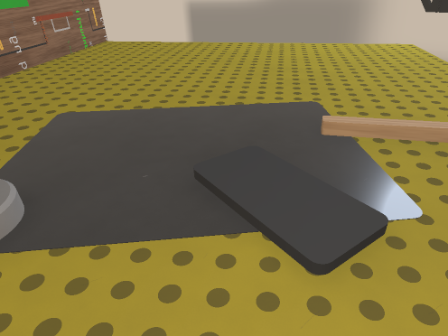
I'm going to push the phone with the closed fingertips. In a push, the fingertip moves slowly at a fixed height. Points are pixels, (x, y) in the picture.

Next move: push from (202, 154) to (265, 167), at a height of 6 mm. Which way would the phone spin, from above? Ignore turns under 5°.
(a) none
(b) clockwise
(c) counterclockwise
b
